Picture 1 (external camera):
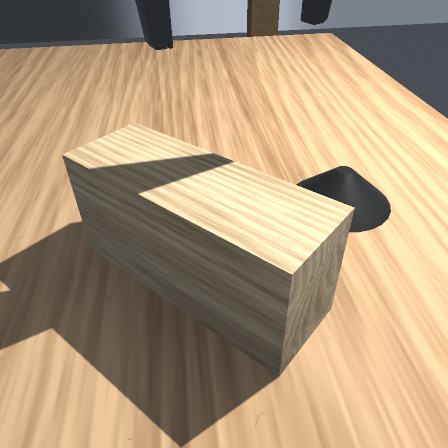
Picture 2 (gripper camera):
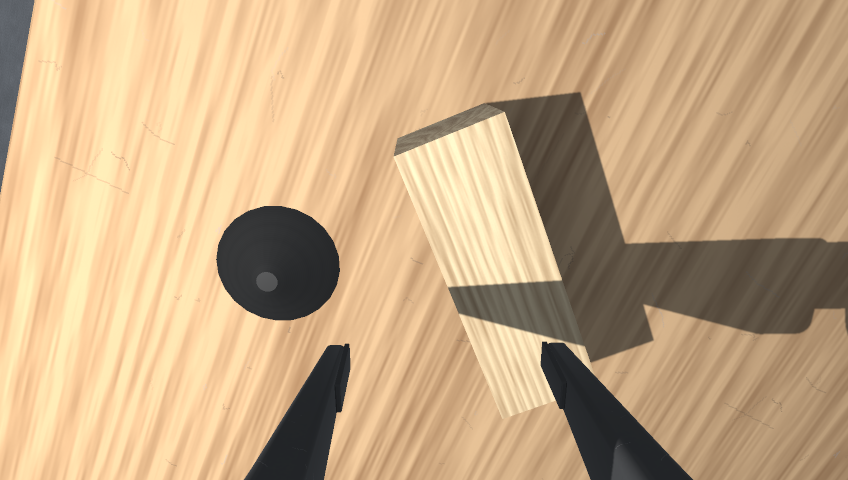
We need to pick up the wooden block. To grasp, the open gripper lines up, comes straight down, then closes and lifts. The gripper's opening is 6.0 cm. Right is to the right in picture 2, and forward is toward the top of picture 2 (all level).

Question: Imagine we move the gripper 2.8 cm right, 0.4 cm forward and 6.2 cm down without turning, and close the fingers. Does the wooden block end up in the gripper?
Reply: Yes
